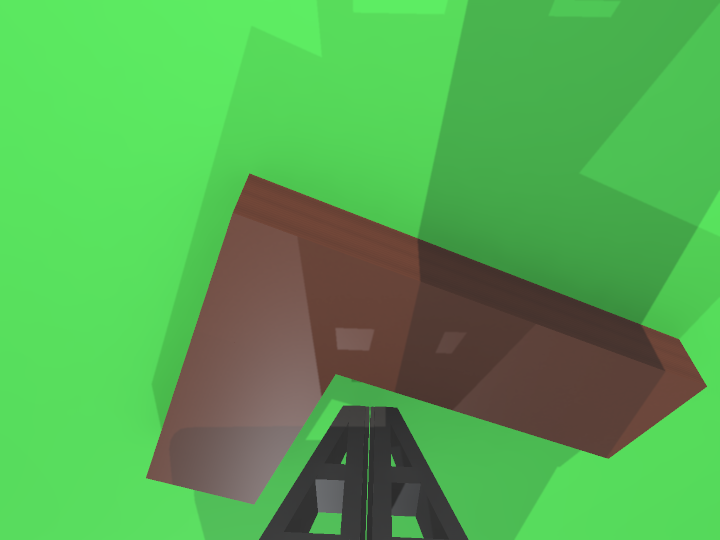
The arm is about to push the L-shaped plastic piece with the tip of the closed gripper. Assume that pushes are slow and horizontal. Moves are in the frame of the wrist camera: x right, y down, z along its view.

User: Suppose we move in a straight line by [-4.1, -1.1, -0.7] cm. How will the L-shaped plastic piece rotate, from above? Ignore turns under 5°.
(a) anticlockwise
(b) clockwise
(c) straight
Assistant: b

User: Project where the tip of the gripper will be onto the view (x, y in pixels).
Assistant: [181, 374]

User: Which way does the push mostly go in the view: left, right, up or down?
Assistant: left

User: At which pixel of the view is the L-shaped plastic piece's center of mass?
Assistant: [361, 366]
